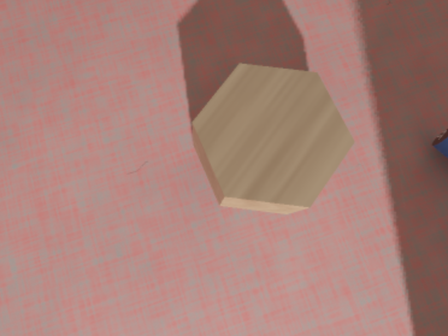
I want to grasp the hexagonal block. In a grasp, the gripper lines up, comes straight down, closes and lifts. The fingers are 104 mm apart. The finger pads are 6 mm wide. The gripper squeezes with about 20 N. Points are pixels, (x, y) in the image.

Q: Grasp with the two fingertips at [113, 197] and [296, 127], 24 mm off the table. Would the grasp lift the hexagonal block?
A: No.
